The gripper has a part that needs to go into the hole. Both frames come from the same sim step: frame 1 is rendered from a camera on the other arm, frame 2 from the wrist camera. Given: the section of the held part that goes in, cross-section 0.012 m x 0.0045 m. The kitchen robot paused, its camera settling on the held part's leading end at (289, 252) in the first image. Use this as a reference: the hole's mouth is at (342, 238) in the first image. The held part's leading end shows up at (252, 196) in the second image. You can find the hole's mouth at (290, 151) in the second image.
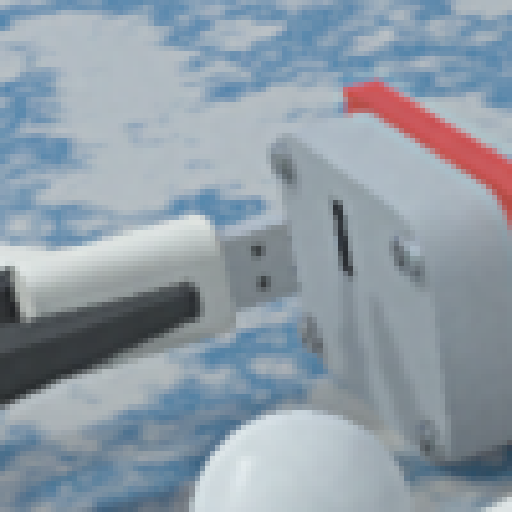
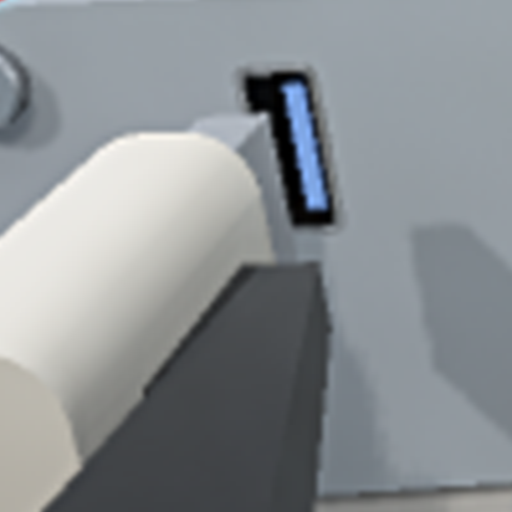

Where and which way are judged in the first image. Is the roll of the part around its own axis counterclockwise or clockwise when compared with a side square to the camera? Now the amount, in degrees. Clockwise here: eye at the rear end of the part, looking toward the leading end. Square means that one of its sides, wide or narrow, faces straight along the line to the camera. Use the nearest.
Hard to tell from this view: somewhere between 37.0 degrees clockwise and 7.0 degrees clockwise. I'd look again from closer, or from another side.
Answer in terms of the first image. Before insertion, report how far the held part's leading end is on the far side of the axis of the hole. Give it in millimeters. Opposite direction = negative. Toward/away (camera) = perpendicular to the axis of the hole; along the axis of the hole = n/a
-0.1
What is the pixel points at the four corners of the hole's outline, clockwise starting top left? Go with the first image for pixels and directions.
(331, 196), (343, 205), (354, 279), (341, 269)
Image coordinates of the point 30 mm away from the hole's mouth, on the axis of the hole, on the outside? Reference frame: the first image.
(163, 288)
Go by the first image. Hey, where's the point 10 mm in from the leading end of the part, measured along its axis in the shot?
(229, 269)
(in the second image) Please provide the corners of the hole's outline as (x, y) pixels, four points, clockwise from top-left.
(241, 74), (307, 70), (337, 225), (273, 229)
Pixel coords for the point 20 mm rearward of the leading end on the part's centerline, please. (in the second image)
(147, 320)
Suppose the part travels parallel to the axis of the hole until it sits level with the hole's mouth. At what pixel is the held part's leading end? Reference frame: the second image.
(291, 150)
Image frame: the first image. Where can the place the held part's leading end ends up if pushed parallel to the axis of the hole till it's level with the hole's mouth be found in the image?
(342, 237)
